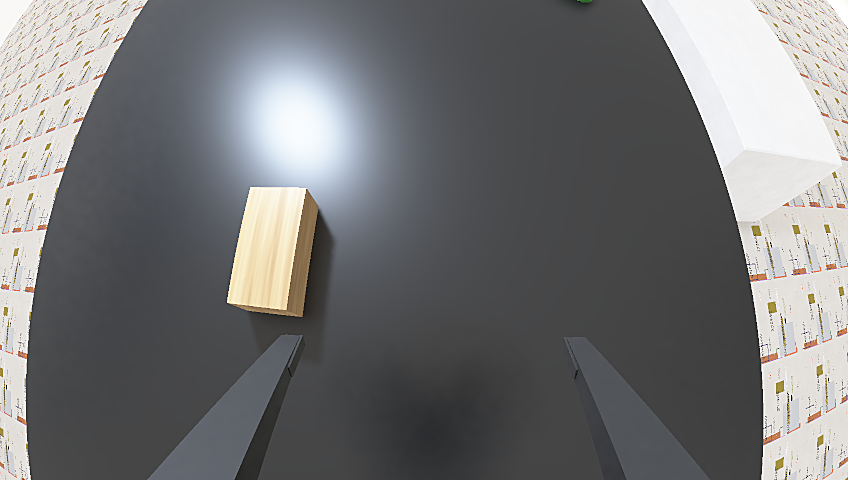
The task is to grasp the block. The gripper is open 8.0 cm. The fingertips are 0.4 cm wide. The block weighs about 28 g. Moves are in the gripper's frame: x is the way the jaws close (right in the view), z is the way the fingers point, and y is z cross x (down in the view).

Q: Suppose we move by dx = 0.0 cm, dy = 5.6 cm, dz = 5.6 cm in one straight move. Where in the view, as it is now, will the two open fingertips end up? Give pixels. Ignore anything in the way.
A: [354, 351] and [511, 353]

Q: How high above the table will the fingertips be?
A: -0.5 cm

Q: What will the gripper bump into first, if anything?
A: The table

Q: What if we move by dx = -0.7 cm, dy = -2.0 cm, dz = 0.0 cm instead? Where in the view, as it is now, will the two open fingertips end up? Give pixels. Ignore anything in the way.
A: [270, 285] and [552, 289]

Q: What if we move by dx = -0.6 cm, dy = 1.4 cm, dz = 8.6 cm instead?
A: [345, 252] and [500, 253]

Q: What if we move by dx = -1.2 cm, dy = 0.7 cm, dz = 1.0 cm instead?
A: [282, 334] and [516, 339]

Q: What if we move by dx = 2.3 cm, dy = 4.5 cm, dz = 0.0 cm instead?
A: [387, 429] and [592, 422]
